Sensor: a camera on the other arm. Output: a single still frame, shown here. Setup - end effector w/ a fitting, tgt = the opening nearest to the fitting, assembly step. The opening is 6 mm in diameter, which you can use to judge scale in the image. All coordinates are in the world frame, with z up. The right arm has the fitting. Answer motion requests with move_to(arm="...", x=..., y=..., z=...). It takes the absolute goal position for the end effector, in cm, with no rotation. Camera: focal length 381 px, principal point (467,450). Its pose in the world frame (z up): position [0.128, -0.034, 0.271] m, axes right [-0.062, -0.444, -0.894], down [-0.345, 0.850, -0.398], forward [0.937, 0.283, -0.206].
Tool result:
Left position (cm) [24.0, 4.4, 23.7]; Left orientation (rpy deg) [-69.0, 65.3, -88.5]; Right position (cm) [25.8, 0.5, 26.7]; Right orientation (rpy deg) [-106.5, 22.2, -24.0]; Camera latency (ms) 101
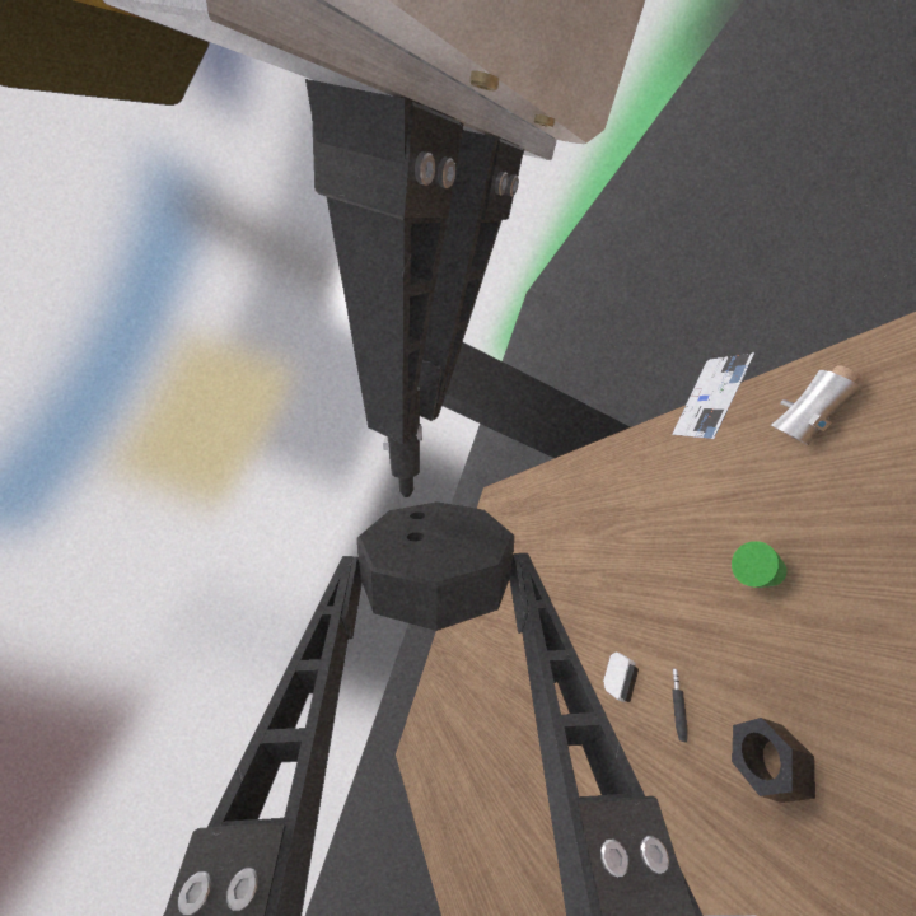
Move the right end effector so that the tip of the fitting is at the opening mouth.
move_to(arm="right", x=25.6, y=1.0, z=26.0)
